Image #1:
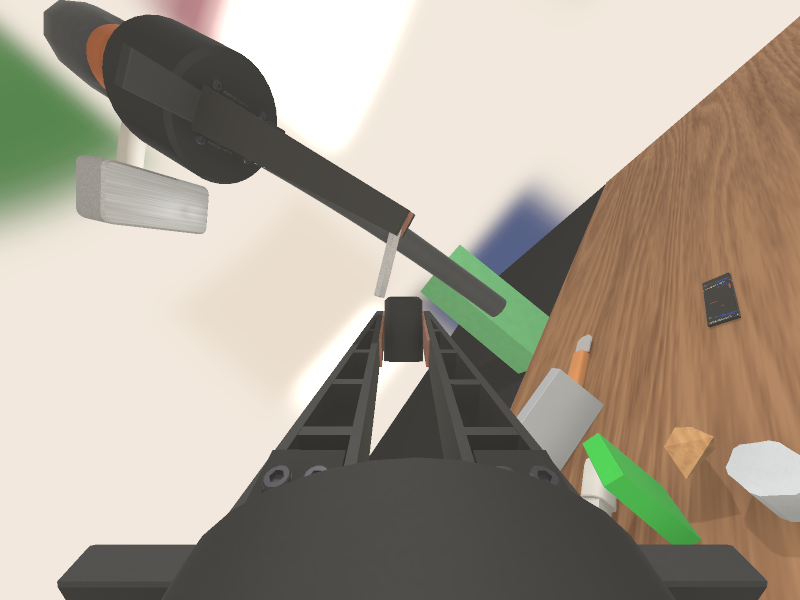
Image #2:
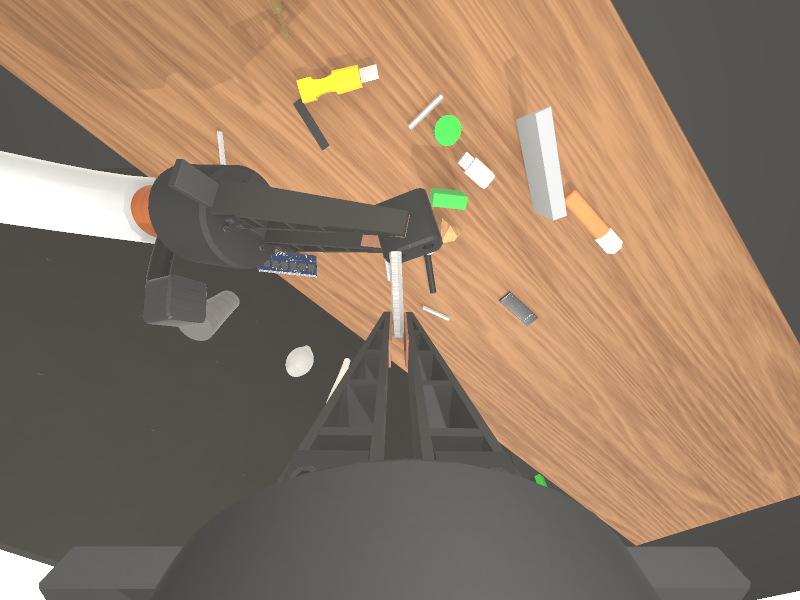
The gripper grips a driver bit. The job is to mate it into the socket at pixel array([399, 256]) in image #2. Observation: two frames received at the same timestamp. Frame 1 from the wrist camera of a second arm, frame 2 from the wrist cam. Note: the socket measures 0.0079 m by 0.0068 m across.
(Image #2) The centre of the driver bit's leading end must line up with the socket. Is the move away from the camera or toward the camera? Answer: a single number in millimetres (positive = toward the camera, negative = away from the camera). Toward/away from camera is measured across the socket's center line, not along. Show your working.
Image #2: tip at (395, 251), socket at (399, 256)
Image #1: tip at (379, 296), socket at (399, 298)
Let g be the gap along the axis, d the offset away from image #2's camera, and s the offset to the right in image #2
s ≈ -1.7 mm
In image #2 it looks -3.5 mm out along the axis: 0.92 g + 0.39 d = -3.5
In image #1 it looks -11.6 mm across the axis (right is positive): 0.99 d + 0.15 s = -11.6
Solving: g = 1.1 mm, d = -11.5 mm
Answer: -11.5
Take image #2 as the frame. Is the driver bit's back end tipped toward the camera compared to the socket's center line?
No
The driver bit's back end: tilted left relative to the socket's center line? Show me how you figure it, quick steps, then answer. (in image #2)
Tip at (395, 251)
30 mm back along its center line: (397, 303)
If it were straight, that would be at (408, 300)
The difference has a component of 12.5 px left
At about 1.76 px/mm, that's 12.5 / 1.76 = 7.1 mm
Its back end leans asin(7.1 / 30) = 14° that way, so its tip points right
Answer: Yes
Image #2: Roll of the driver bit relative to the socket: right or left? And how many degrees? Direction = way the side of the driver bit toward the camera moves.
1° left
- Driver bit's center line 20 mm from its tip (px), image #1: (387, 262)
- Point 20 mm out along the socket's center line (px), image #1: (399, 264)
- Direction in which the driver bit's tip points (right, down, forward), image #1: [-0.25, 0.96, 0.14]
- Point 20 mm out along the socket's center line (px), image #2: (408, 286)
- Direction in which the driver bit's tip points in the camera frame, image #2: [-0.04, -1.00, -0.05]
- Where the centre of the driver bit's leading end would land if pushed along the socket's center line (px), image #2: (394, 249)
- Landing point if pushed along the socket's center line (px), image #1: (379, 298)
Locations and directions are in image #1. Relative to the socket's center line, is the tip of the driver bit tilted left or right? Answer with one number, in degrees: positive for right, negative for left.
-14
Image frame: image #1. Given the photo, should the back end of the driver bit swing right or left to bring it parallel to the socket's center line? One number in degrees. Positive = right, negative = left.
-14
